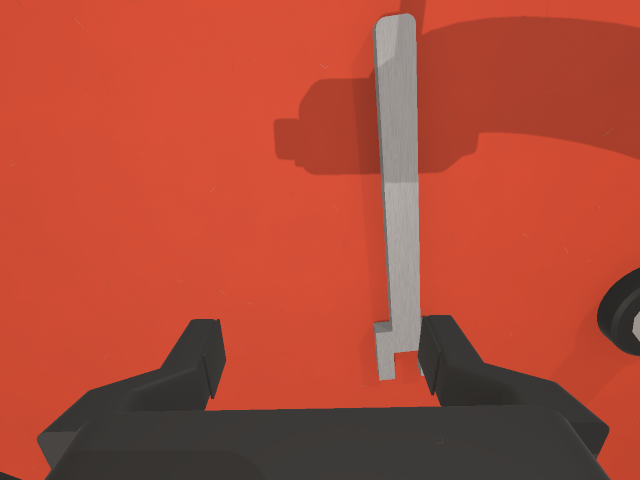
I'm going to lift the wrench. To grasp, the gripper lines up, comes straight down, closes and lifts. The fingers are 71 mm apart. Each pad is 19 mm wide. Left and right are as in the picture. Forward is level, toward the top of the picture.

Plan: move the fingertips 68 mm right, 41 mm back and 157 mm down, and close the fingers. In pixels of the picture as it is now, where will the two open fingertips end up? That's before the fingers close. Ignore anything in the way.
(358, 249) and (446, 247)

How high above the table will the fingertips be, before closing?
6 mm

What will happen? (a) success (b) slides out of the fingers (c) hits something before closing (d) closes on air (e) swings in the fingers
a

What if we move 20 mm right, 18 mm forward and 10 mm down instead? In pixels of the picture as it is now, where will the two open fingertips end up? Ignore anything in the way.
(279, 281) and (474, 278)

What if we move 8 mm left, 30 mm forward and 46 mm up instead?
(113, 376) and (455, 370)

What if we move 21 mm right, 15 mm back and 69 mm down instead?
(293, 277) and (421, 275)

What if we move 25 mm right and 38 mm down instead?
(298, 284) and (453, 282)

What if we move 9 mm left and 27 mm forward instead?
(185, 275) and (400, 271)

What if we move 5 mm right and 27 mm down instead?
(249, 297) and (413, 295)

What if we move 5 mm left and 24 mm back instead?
(217, 388) and (399, 385)

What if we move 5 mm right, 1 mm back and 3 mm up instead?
(235, 346) and (435, 342)
